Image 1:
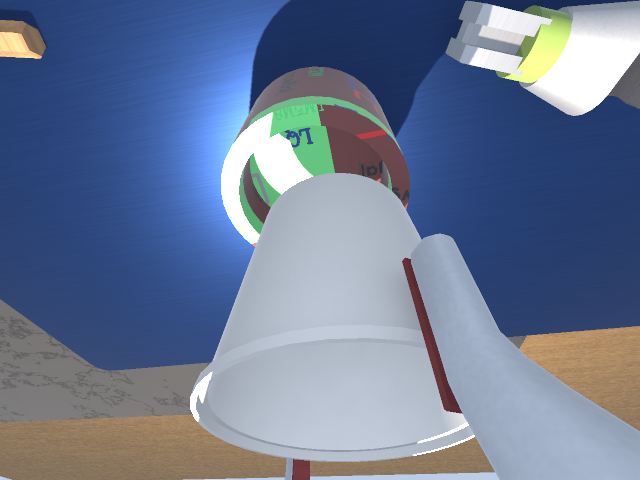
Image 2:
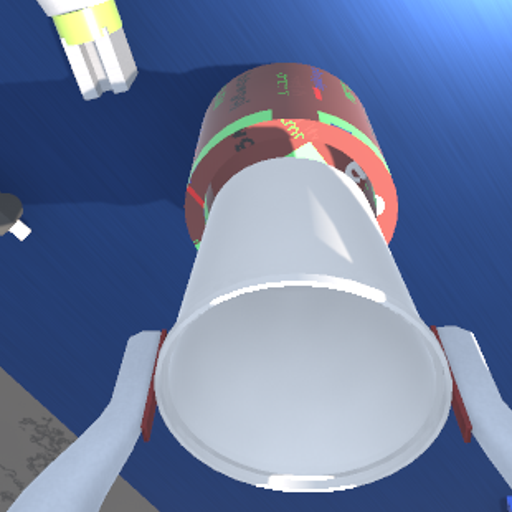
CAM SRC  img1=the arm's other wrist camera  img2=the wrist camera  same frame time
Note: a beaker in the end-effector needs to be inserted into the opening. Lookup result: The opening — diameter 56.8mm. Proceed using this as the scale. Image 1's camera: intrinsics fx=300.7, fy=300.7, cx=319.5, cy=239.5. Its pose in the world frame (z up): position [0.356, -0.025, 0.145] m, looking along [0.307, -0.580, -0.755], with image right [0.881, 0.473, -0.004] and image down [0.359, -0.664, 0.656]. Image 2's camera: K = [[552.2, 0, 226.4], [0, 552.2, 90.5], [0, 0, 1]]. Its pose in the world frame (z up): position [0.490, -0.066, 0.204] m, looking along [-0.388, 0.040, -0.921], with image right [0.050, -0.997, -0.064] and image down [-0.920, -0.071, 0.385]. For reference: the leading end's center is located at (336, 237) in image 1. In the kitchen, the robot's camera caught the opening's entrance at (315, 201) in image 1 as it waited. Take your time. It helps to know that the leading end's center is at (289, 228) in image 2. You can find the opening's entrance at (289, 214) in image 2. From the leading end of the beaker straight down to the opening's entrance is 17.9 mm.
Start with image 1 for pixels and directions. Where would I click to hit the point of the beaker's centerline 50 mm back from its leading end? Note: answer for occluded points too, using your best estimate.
(345, 391)
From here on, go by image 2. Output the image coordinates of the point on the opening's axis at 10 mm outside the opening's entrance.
(290, 233)
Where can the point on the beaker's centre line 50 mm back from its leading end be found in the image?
(298, 374)
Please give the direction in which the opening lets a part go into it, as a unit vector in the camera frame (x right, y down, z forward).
[0.06, -0.38, 0.92]
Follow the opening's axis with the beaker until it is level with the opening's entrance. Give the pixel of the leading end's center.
(287, 194)
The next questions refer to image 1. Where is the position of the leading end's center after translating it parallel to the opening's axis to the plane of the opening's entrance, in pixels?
(334, 206)
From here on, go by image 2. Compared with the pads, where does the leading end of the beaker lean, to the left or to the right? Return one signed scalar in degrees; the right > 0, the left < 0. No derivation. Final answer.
0
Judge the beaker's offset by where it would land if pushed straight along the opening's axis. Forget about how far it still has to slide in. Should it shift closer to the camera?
No
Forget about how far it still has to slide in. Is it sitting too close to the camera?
Yes
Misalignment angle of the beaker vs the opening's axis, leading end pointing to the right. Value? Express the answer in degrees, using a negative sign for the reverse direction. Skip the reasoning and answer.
0
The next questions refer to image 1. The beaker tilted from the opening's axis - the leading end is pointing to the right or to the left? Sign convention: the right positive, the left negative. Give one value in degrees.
0
